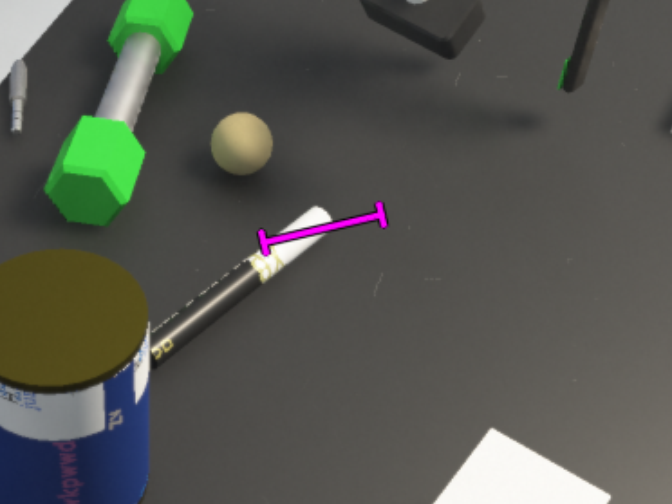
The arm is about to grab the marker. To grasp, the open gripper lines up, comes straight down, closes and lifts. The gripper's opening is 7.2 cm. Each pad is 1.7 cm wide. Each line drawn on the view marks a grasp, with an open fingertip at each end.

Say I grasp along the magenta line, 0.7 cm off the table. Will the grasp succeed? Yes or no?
No
